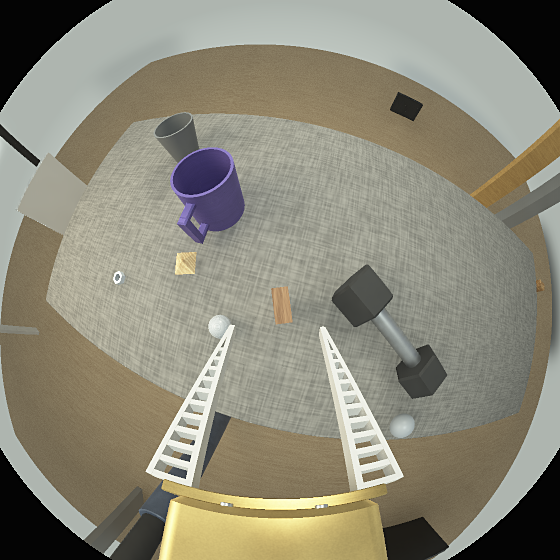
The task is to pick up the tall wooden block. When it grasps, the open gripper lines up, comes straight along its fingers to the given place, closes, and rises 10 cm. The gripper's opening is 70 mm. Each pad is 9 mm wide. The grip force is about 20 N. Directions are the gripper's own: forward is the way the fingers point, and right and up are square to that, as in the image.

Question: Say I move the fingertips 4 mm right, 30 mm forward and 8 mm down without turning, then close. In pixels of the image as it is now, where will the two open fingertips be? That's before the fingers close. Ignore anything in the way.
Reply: [245, 316] and [317, 318]

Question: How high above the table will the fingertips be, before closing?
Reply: 67 mm

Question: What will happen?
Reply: It's held firmly, and lifts cleanly.

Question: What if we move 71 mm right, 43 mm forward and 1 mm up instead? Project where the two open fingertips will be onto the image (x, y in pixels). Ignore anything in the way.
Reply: [313, 304] and [375, 303]

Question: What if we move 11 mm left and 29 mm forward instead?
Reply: [230, 309] and [303, 311]
